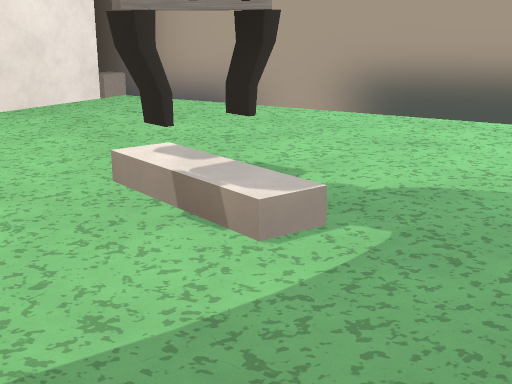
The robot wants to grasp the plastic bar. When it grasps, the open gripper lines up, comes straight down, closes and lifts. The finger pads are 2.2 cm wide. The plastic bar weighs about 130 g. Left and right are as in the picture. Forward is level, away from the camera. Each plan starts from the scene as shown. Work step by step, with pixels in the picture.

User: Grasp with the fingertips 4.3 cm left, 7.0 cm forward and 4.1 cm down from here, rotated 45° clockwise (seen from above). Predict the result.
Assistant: Open fingertips: [111, 164] and [184, 165]
Their height above the table: 0.7 cm
Way in: a finger hits the plastic bar at [180, 148].
Answer: A finger hits the plastic bar on the way in.

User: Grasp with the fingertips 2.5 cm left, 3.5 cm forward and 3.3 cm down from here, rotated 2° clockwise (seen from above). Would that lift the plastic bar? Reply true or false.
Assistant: Open fingertips: [132, 168] and [202, 157]
Their height above the table: 1.6 cm
Way in: clear.
The fingers overlap it by 0.5 cm from their tips.
Width at the pads: 4.3 cm
Once gripped, the pads press on it head-on.
Weight: about 130 g
Center of mass: [206, 182], 4.3 cm horizontally from the middle of where it's gripped
The pads can hold that.
Answer: true

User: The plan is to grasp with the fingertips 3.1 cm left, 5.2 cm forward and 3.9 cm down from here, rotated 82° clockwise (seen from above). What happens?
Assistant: Open fingertips: [137, 162] and [188, 172]
Their height above the table: 0.9 cm
Way in: a finger hits the plastic bar at [200, 151].
Answer: A finger hits the plastic bar on the way in.
